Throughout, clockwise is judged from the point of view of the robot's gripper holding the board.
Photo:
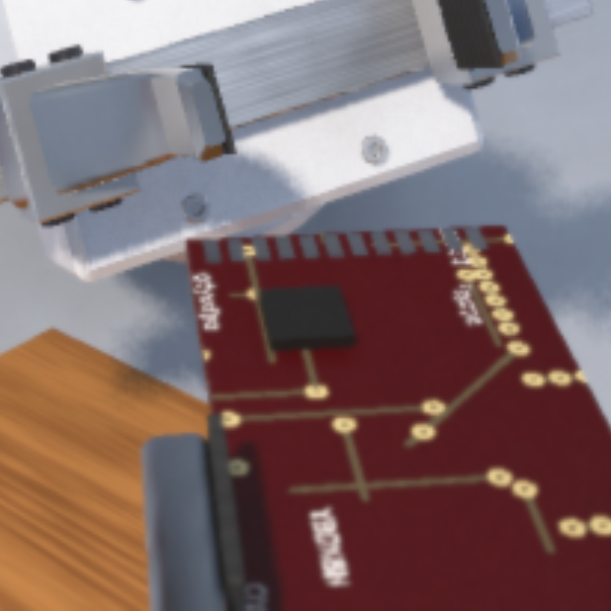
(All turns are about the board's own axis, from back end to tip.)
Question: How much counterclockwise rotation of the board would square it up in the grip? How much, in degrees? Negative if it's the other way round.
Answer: 3
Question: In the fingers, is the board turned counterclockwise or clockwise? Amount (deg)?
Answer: 3° clockwise
